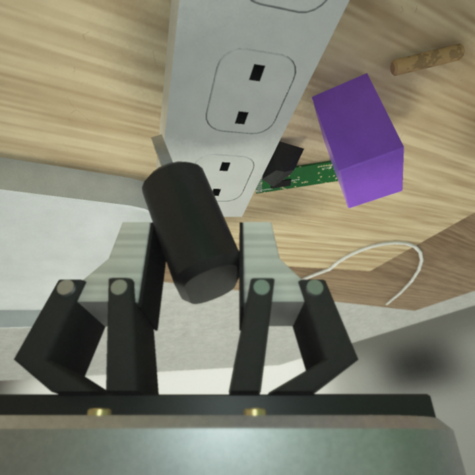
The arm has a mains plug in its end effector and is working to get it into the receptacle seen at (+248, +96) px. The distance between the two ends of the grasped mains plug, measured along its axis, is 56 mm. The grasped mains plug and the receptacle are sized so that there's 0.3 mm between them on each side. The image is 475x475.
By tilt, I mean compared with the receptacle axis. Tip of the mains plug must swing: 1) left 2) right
2
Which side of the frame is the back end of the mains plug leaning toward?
Right
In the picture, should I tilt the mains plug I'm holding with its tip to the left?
No
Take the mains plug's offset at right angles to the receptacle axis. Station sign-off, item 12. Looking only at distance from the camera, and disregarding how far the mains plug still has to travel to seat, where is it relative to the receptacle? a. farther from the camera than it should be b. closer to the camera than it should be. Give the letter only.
a
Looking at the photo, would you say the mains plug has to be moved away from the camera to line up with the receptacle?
No
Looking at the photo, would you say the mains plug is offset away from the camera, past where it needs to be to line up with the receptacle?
Yes
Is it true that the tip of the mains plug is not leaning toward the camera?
No
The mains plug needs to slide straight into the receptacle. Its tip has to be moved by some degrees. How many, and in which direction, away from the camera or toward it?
5 degrees, away from the camera.
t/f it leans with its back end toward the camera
false
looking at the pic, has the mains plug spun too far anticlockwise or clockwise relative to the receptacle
anticlockwise
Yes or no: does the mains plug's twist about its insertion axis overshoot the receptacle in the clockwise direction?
No
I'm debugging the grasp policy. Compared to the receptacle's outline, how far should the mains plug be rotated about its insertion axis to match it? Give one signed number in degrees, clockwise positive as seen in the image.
15°
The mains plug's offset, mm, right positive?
-37.8 mm
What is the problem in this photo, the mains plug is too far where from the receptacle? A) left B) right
A
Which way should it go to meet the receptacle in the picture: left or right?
Right
